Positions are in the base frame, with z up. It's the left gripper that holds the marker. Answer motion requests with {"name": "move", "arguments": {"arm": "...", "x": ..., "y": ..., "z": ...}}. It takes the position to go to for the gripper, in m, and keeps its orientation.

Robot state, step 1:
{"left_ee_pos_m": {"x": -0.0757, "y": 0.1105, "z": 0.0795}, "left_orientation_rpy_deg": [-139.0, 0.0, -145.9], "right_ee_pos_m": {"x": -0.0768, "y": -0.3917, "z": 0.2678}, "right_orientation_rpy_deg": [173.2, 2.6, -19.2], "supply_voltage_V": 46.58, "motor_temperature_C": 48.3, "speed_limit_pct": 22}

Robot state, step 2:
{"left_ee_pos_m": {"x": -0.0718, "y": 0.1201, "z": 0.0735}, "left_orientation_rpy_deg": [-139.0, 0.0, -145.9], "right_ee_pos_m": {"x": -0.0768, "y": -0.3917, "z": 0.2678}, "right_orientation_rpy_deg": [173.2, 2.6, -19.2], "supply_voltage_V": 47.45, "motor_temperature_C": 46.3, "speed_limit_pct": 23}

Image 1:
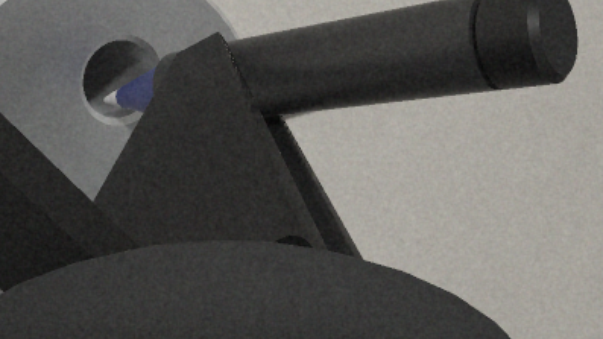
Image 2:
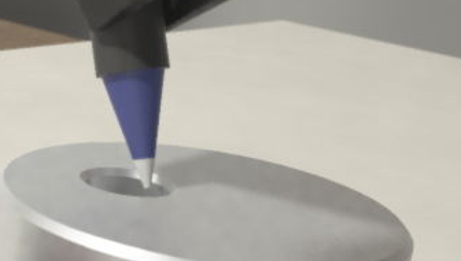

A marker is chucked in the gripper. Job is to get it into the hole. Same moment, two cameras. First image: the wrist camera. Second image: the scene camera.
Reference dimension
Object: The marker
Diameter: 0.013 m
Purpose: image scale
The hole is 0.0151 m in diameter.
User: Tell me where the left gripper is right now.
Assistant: {"x": -0.0718, "y": 0.1201, "z": 0.0735}
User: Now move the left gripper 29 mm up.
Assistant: {"name": "move", "arguments": {"arm": "left", "x": -0.0718, "y": 0.1201, "z": 0.1025}}
